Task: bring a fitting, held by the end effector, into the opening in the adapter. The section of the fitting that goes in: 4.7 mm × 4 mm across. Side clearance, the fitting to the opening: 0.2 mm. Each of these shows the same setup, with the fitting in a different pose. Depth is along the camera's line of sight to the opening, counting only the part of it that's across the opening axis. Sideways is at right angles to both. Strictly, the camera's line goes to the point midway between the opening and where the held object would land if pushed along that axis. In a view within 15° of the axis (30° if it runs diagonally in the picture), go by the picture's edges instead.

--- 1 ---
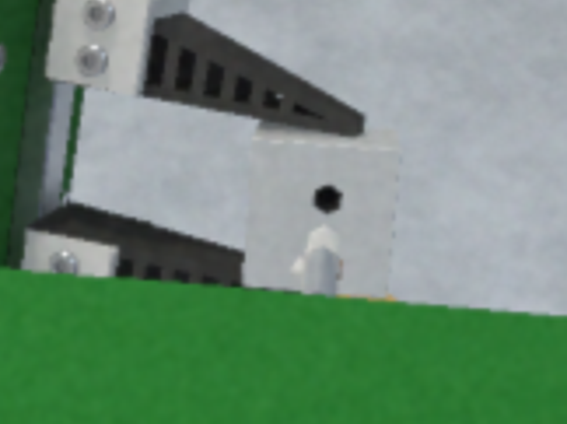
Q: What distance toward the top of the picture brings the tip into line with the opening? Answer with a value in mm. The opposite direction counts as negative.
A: 0.0

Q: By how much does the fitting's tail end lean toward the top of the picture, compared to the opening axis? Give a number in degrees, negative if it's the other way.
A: 0
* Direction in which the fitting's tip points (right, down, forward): [0.09, -0.32, 0.94]

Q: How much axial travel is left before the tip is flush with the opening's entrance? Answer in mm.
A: Can't tell exactly when looking along the axis: probably 7 to 28 mm. A side view would help.

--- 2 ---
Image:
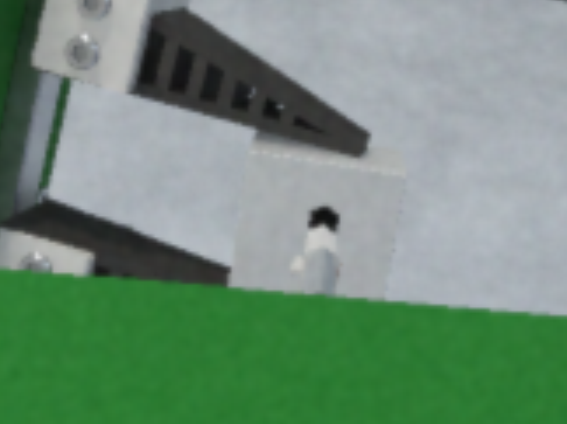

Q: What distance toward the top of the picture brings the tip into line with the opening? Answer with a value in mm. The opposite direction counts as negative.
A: -0.1

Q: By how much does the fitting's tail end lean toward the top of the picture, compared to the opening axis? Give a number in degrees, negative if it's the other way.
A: 0
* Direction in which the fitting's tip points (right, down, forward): [0.09, -0.32, 0.94]

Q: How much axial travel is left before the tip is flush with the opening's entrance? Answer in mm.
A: Can't tell exactly when looking along the axis: probably 0 to 14 mm. A side view would help.

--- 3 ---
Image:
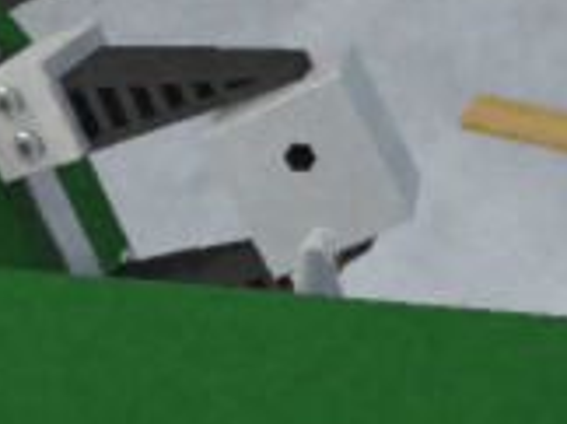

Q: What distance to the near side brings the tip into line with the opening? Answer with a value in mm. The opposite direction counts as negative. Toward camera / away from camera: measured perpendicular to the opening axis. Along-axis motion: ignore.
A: 6.6

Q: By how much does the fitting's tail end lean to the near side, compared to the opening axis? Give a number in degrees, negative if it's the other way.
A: 9
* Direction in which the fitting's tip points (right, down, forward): [0.09, -0.32, 0.94]
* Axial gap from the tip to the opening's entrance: 10.5 mm

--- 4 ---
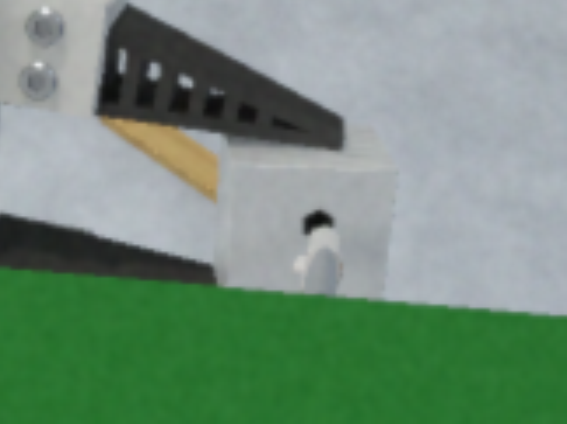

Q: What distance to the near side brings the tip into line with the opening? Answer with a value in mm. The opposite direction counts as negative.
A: 0.0

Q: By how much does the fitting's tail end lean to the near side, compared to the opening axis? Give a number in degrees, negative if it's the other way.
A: 13
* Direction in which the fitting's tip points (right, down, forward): [0.09, -0.32, 0.94]
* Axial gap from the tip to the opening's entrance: 4.9 mm

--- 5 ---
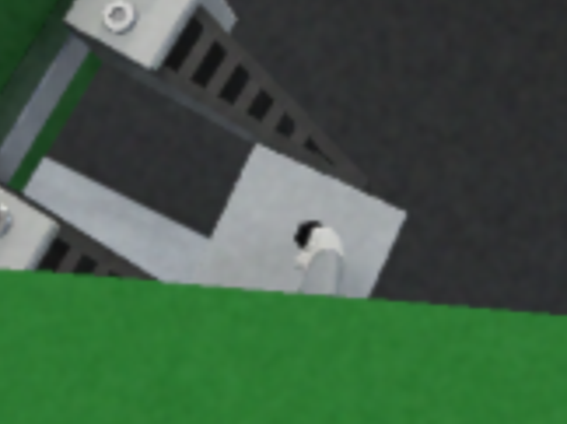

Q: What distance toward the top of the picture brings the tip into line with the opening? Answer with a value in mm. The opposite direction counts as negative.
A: 0.5

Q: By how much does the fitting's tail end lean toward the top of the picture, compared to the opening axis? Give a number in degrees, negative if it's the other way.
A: -19
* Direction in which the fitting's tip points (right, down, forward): [0.09, -0.32, 0.94]

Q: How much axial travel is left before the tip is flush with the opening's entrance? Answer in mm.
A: Can't tell exactly when looking along the axis: probably 0 to 4 mm. A side view would help.

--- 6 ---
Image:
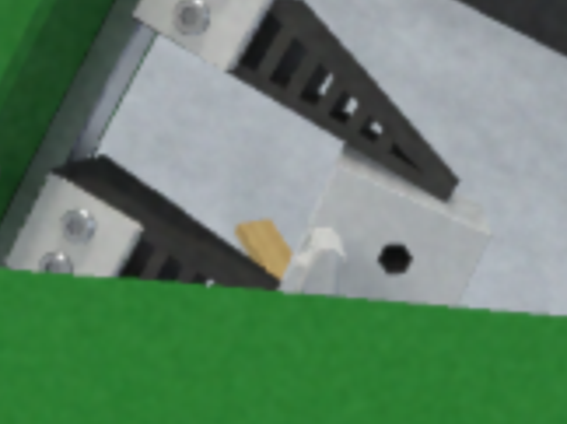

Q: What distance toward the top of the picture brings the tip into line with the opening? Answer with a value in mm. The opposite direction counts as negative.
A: -2.5

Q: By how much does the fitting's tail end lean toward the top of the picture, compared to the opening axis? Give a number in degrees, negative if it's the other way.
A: -1
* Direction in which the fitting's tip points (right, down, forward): [0.09, -0.32, 0.94]
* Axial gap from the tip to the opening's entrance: 0.2 mm

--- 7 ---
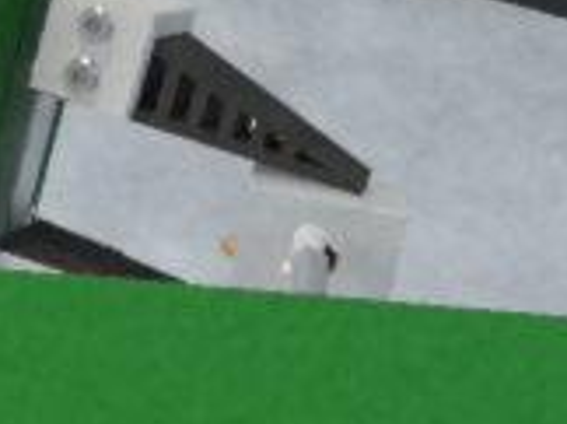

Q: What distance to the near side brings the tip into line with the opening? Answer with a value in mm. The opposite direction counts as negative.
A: -5.0

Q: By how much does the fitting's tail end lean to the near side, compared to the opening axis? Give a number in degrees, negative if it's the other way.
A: 0
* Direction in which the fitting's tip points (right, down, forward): [0.06, -0.32, 0.94]
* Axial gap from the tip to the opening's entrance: 6.1 mm

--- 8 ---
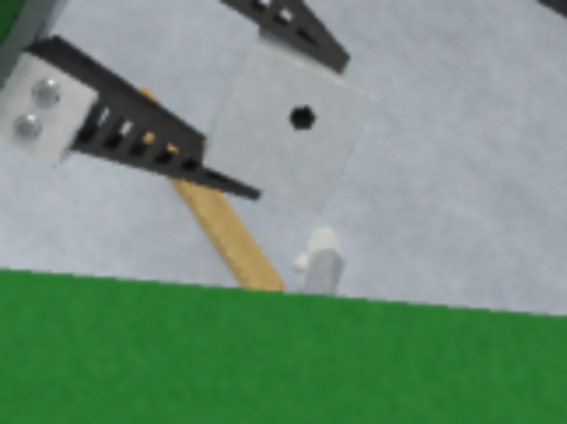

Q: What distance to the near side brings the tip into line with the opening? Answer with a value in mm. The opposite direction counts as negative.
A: 3.6

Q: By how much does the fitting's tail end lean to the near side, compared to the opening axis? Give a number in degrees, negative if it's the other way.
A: 6
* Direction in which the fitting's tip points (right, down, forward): [0.09, -0.32, 0.94]

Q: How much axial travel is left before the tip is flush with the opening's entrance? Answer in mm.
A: Can't tell exactly when looking along the axis: probably 34 to 58 mm. A side view would help.
